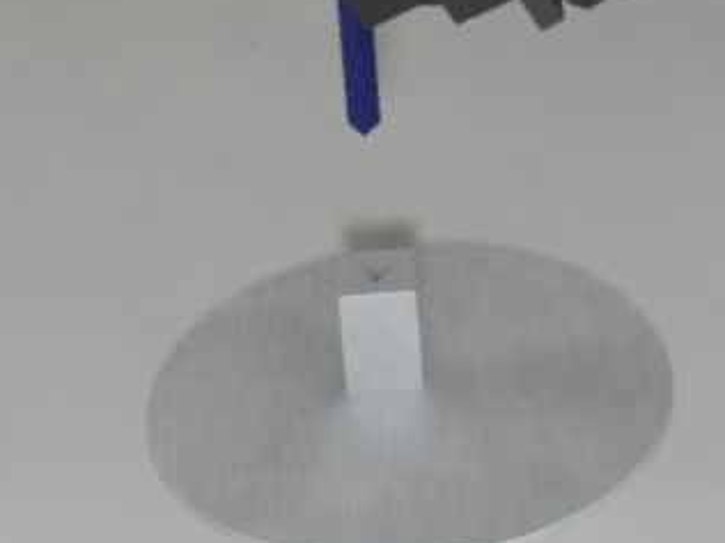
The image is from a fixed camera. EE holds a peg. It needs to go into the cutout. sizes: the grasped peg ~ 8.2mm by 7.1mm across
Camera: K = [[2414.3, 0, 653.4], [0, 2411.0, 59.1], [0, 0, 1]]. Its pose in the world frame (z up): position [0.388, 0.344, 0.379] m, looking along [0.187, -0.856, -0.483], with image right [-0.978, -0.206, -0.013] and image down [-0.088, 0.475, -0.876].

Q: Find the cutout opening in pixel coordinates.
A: x=376, y=271

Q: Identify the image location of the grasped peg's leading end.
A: x=364, y=128

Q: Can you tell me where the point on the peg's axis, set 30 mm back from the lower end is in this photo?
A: x=355, y=19

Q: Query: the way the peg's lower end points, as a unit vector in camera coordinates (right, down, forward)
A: [0.01, 0.88, 0.48]

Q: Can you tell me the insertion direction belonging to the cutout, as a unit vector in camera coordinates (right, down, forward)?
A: [0.01, 0.88, 0.48]

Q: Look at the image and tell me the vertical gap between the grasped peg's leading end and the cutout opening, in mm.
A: 42 mm

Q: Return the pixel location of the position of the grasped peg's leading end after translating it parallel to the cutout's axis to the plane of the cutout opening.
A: x=376, y=271

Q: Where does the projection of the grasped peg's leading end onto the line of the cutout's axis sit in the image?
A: x=364, y=128

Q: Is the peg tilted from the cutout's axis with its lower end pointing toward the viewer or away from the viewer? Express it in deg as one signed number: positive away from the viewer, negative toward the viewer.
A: 0

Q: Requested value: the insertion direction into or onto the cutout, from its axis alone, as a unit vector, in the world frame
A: [0.00, 0.00, -1.00]

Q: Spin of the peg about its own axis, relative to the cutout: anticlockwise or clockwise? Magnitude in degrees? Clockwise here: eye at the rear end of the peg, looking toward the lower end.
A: Can't tell exactly from this view: probably between 13° clockwise and 18° anticlockwise. I'd look again from closer, or from another side.

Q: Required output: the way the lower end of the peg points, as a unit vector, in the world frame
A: [0.00, 0.00, -1.00]
